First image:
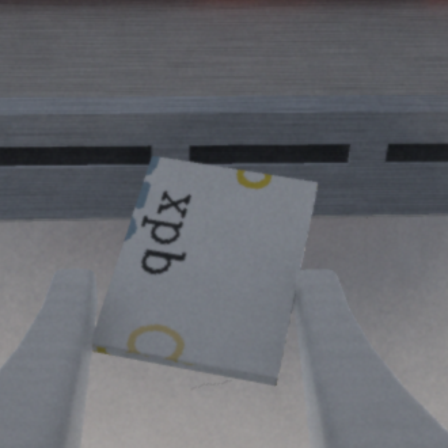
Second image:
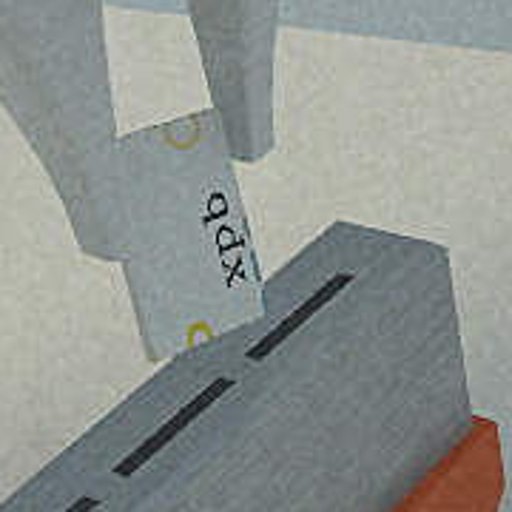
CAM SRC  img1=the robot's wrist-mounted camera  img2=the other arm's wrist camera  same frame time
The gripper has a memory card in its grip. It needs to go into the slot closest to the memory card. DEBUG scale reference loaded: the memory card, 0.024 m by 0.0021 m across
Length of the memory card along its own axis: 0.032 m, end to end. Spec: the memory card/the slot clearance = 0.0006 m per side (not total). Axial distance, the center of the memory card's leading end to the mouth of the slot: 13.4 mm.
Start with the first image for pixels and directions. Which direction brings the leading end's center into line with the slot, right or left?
Right
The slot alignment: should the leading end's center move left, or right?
Right
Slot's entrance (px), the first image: (270, 155)
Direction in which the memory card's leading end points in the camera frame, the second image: [0.26, 0.96, 0.14]
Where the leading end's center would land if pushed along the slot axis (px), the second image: (228, 409)
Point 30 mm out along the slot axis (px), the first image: (289, 273)
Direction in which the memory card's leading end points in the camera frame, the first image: [0.21, -0.84, 0.50]
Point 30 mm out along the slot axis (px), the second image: (129, 258)
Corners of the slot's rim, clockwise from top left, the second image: (110, 469), (218, 375), (235, 381), (127, 476)
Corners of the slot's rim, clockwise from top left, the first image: (190, 146), (350, 145), (348, 163), (190, 165)
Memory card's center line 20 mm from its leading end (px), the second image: (176, 205)
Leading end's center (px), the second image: (210, 337)
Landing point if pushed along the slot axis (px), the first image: (229, 125)
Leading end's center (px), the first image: (234, 172)
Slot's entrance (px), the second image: (174, 424)
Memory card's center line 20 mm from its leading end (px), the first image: (203, 287)
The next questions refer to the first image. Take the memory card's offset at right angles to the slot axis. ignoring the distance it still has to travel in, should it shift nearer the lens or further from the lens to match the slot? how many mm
further from the lens, 6 mm
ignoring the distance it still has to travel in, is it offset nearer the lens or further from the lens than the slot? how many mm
nearer the lens, 6 mm
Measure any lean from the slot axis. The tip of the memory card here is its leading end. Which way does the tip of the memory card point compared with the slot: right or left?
Right
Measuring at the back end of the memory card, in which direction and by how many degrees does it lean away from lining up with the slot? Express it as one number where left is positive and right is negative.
+17°
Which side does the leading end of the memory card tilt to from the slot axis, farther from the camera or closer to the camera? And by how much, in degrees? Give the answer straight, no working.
15 degrees closer
